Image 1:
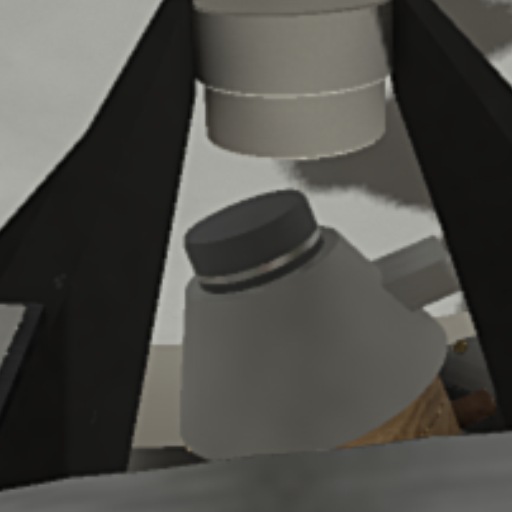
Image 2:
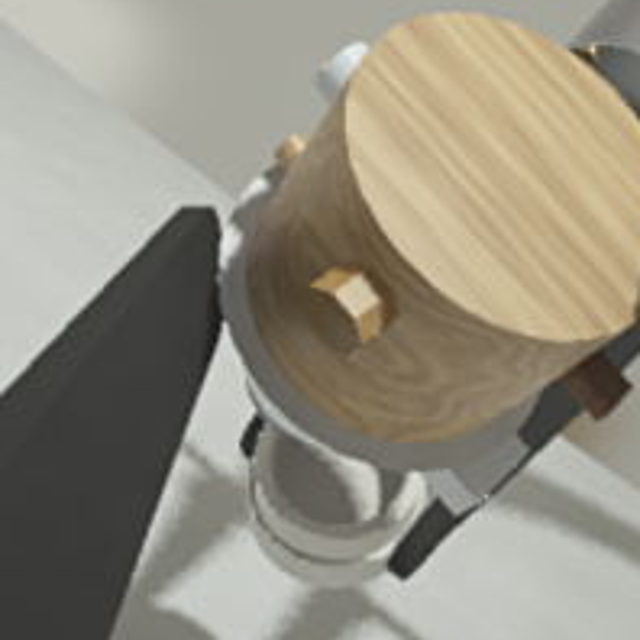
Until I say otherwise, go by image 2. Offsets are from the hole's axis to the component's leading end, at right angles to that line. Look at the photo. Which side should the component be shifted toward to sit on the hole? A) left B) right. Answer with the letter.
B

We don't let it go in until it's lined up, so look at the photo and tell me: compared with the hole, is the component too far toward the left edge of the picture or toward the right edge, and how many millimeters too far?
Toward the left edge, 7.1 mm

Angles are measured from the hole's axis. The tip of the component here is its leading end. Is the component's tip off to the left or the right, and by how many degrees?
The left, 19°

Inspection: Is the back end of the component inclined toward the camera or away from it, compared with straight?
The back end is inclined 6° toward the camera.

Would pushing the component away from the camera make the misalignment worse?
Yes

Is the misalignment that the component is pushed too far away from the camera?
Yes

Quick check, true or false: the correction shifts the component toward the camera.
True
